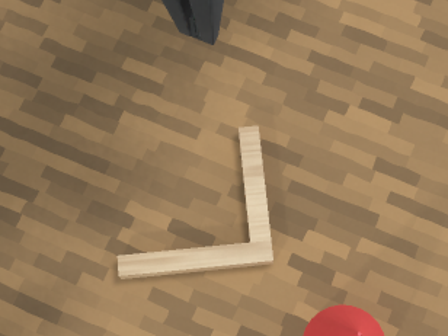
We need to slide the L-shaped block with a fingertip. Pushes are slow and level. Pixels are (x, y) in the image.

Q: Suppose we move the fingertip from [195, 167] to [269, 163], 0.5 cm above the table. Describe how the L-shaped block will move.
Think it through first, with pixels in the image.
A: In the image, it goes mostly right.
The center of mass is at [222, 226].
The push's line passes above the center of mass.
Pushing right, above the center of mass, turns it clockwise.
Answer: It slides, and turns clockwise by about 20° (seen from above).
